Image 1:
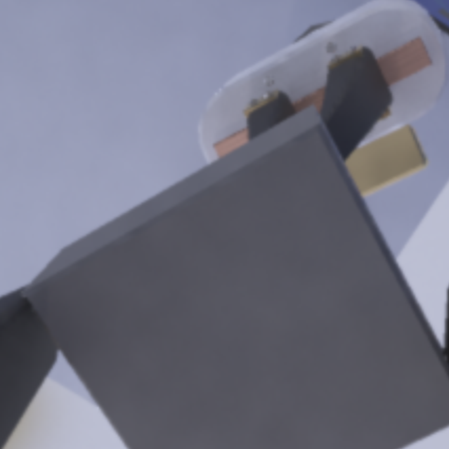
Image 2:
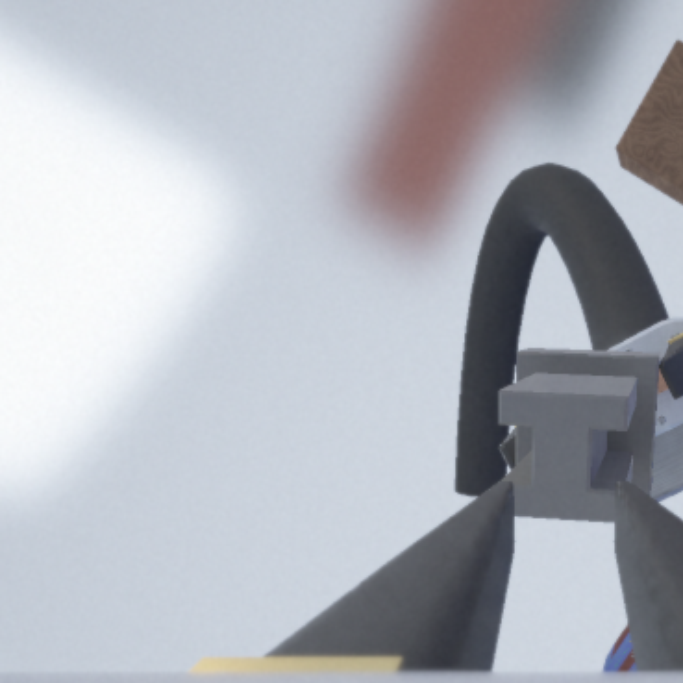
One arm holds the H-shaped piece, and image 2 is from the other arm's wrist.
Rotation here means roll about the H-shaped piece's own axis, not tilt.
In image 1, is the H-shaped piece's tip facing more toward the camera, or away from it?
away

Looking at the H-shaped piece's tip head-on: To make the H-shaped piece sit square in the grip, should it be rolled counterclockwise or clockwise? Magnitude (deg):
counterclockwise, 30 deg

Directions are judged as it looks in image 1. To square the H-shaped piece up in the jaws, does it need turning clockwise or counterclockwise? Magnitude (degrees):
clockwise, 30 deg

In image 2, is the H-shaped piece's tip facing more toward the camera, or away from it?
toward

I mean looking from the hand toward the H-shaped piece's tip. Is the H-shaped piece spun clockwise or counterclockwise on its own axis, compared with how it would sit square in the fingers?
counterclockwise
